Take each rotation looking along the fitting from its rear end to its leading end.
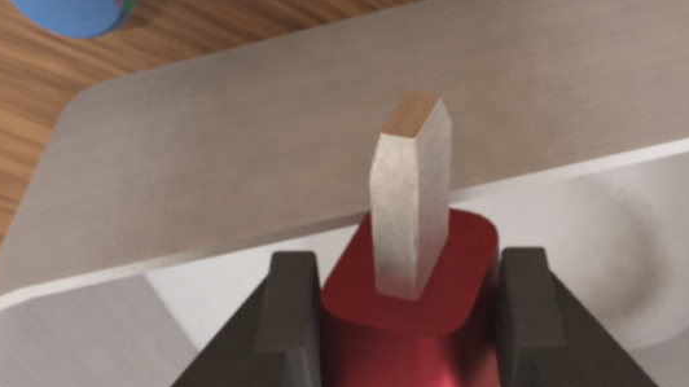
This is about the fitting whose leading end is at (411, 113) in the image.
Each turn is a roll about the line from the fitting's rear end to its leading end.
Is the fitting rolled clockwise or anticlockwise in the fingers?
Anticlockwise
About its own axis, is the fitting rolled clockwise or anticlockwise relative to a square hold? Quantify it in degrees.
Anticlockwise, 19 degrees
